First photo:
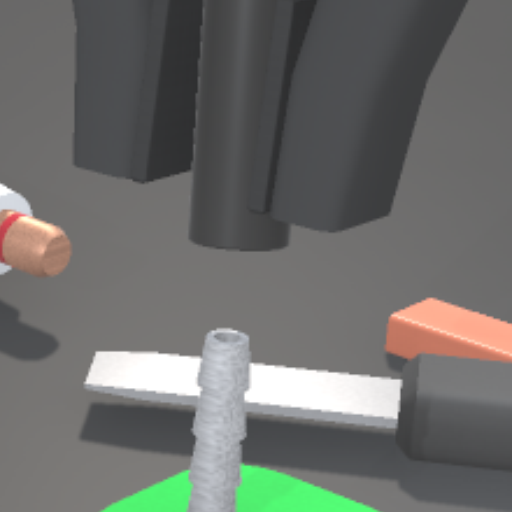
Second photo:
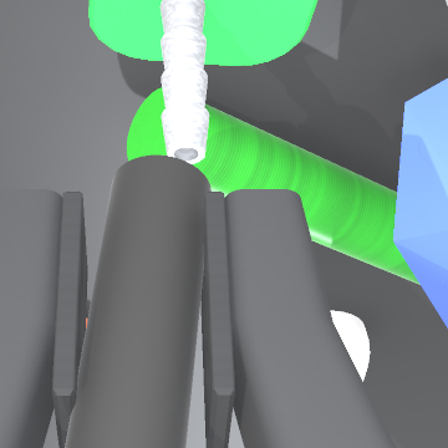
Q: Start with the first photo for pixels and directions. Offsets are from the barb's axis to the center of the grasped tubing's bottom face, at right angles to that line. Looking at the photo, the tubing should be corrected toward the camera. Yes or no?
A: Yes
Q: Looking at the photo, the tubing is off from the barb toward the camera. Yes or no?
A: No
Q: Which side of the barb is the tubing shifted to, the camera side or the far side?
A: The far side, 6.8 mm.
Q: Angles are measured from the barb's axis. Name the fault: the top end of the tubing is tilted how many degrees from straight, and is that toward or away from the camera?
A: 11.5 degrees away from the camera
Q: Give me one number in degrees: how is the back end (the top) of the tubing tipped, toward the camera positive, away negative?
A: -11.5°
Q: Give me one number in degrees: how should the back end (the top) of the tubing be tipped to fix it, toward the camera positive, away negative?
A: +11.5°
